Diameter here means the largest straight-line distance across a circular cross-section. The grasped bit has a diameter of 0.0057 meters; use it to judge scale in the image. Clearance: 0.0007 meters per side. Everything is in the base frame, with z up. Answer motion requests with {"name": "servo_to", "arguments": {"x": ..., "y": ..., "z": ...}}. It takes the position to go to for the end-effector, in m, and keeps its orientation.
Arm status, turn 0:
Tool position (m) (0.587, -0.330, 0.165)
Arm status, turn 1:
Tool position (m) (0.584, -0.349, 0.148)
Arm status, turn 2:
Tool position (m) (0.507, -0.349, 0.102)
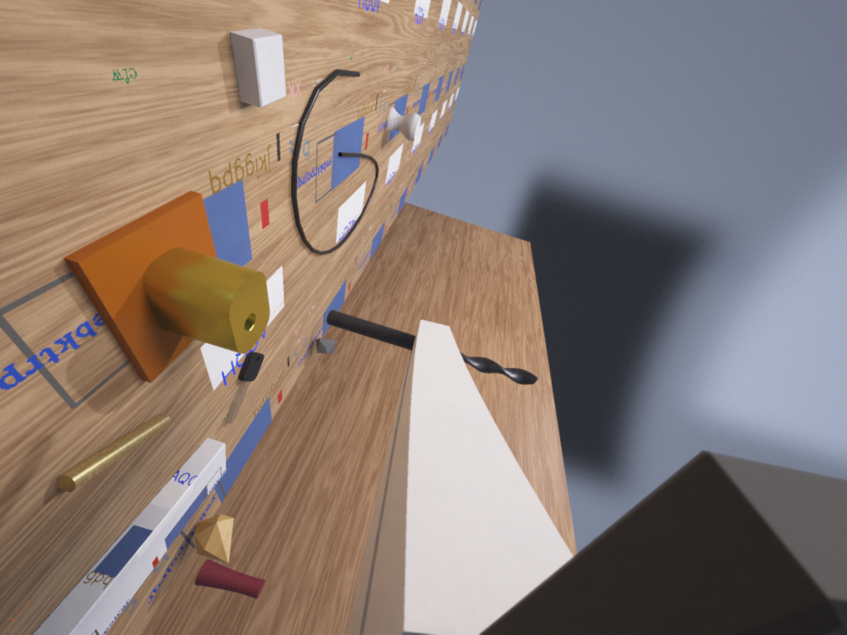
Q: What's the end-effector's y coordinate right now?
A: -0.349
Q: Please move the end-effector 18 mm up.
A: {"name": "servo_to", "arguments": {"x": 0.507, "y": -0.349, "z": 0.120}}
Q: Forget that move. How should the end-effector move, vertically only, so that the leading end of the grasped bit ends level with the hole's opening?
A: {"name": "servo_to", "arguments": {"x": 0.507, "y": -0.349, "z": 0.072}}
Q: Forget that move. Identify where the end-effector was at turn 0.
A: (0.587, -0.330, 0.165)
